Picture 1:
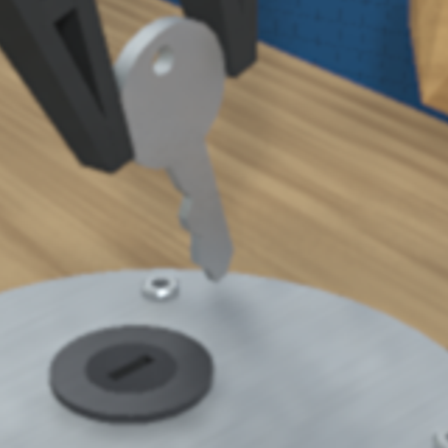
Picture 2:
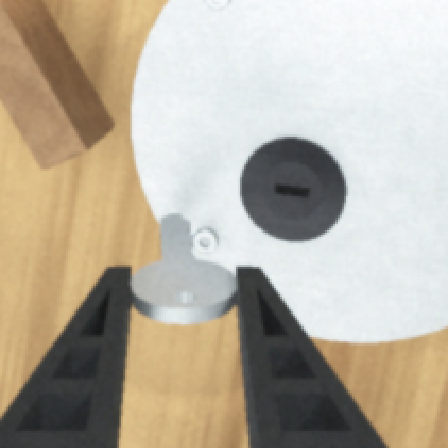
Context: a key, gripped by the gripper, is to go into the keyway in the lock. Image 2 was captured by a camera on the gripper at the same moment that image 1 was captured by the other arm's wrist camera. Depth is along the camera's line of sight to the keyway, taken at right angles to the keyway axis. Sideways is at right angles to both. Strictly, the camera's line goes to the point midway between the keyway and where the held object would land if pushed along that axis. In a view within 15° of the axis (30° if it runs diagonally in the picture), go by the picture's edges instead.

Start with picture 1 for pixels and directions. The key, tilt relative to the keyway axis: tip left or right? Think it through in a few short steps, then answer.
Tip at [217, 277]
30 mm back along its center line: [174, 125]
If it were straight, that would be at [219, 98]
The difference has a component of 45.7 px left
At about 6.99 px/mm, that's 45.7 / 6.99 = 6.5 mm
Its back end leans asin(6.5 / 30) = 13° that way, so its tip points right
Final answer: Right
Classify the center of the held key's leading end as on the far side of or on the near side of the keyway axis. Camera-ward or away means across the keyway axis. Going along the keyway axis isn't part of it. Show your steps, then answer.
Picture 1: tip at [217, 277], keyway at [130, 367]
Picture 2: tip at [175, 216], keyway at [292, 190]
Let g be the gap along the axis, d the offset away from picture 1's camera, and s the offset to the right in picture 1
s ≈ 13.1 mm
In picture 1 it looks 13.9 mm out along the axis: 0.84 g + 0.55 d - 0.02 s = 13.9
In picture 2 it looks 15.2 mm out along the axis: 0.35 g + 0.83 d - 0.44 s = 15.2
Solving: g = 0.4 mm, d = 25.1 mm
Final answer: Far side
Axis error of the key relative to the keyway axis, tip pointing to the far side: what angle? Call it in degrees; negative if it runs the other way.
11
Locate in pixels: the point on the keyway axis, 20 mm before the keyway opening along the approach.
[127, 247]
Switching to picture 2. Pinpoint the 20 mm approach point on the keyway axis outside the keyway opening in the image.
[280, 224]
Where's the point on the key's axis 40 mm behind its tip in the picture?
[185, 300]
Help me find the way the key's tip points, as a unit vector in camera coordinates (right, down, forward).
[-0.05, -0.16, 0.99]
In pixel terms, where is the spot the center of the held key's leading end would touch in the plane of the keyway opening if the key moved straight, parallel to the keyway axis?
[176, 216]
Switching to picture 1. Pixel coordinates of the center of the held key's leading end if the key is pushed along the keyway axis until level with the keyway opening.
[217, 279]
